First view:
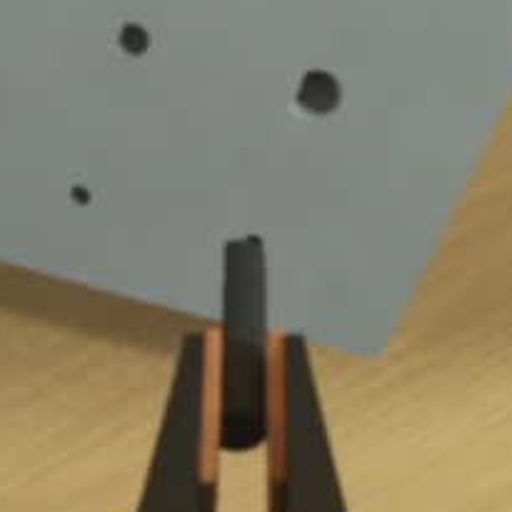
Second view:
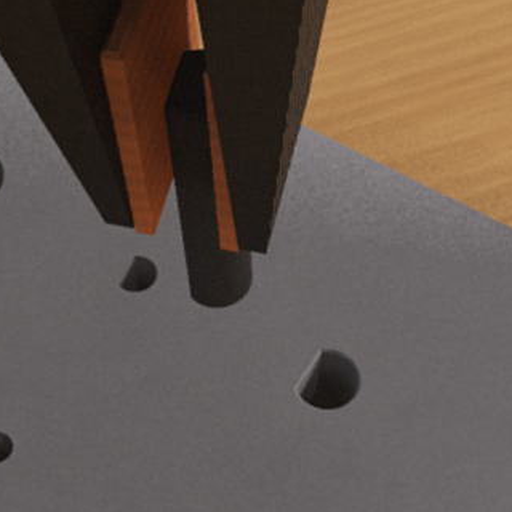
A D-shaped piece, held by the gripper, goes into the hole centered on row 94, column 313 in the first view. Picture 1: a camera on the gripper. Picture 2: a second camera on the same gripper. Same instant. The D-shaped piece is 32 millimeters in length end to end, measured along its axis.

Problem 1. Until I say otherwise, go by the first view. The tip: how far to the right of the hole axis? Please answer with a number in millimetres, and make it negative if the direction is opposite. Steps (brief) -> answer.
Tip at x=239, y=258, hole at x=313, y=94
Gap along the axis ≈ 31.9 mm
Pushed straight in, it lands at x=236, y=139
Its miss has a component of 81.4 px to the left
Scale that way ≈ 6.51 px/mm
Offset = 81.4 / 6.51 = 12.5 mm
So: -12.5
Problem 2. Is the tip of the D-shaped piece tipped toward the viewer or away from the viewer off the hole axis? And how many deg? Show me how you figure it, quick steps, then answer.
If it were straight, the D-shaped piece would be seen about 35° from end-on
It's seen about 39° from end-on
Its rear end leans 39 - 35 = 4° away from the viewer, so its tip points toward the viewer
So: 4 degrees toward
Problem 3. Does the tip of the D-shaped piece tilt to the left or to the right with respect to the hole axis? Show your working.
Tip at x=239, y=258
30 mm back along its center line: x=236, y=419
If it were straight, that would be at x=244, y=408
The difference has a component of 8.6 px to the left
At about 8.83 px/mm, that's 8.6 / 8.83 = 1.0 mm
Its rear end leans asin(1.0 / 30) = 2° that way, so its tip points to the right
So: Right
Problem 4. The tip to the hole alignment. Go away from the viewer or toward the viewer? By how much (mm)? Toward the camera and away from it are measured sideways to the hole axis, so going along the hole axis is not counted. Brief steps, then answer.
The first view: tip at x=239, y=258, hole at x=313, y=94
The second view: tip at x=217, y=278, hole at x=326, y=379
Let g be the gap along the axis, d the offset away from the first view's camera, and s the offset to the right in the first view
s ≈ -12.5 mm
In the first view it looks 20.2 mm out along the axis: 0.47 g + 0.88 d + 0.06 s = 20.2
In the second view it looks 8.4 mm out along the axis: 0.46 g - 0.89 d + 0.02 s = 8.4
Solving: g = 31.9 mm, d = 6.8 mm
So: 6.8 mm toward
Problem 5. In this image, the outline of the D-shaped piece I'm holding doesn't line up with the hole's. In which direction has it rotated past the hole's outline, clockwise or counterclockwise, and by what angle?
Counterclockwise, 19°.
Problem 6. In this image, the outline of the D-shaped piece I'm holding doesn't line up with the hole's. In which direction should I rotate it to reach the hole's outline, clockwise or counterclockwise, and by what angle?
Clockwise, 19°.
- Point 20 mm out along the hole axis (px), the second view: x=337, y=298
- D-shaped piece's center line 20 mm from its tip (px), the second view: x=206, y=169
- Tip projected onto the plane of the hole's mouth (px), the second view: x=220, y=414
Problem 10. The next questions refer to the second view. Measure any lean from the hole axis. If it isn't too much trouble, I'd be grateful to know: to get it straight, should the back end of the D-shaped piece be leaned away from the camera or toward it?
Away
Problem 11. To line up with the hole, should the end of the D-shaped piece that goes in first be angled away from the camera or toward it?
toward
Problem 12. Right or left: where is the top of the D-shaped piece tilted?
left
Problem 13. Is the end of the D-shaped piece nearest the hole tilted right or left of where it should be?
right
